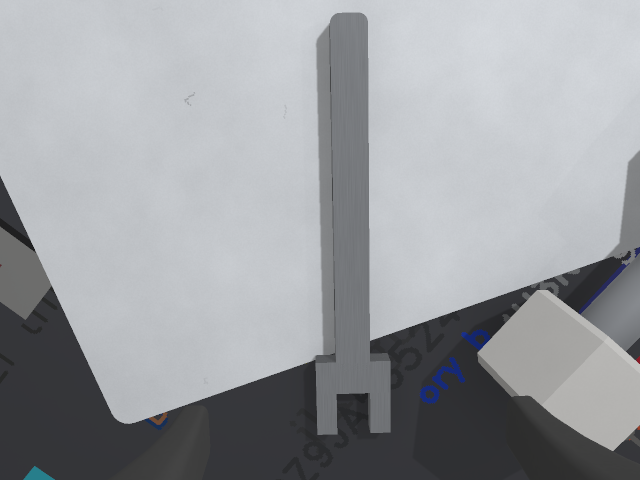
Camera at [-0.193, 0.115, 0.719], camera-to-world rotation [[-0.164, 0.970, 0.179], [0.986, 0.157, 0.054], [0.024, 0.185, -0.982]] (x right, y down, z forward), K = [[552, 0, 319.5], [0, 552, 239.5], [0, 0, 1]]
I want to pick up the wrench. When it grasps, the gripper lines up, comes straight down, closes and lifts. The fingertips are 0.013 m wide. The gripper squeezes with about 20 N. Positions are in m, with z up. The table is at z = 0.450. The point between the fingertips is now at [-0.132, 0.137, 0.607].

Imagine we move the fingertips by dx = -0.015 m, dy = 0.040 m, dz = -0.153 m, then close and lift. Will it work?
No.

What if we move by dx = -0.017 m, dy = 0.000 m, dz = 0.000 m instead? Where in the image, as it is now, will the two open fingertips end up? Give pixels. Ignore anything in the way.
[219, 359] and [523, 351]

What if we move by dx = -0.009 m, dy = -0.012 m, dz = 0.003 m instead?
[157, 388] and [466, 379]

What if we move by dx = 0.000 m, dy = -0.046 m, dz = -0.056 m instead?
[93, 317] and [303, 311]
